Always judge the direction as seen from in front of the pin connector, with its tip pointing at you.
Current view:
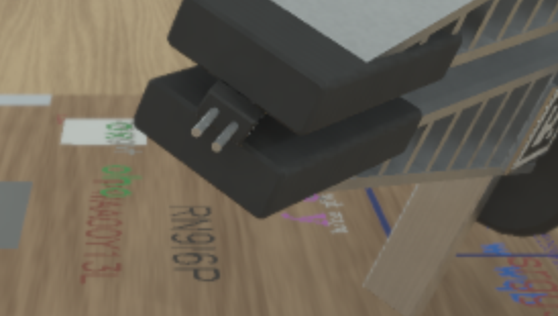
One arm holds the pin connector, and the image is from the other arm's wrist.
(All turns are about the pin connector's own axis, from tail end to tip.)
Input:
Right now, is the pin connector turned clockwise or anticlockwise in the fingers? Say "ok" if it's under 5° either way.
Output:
clockwise
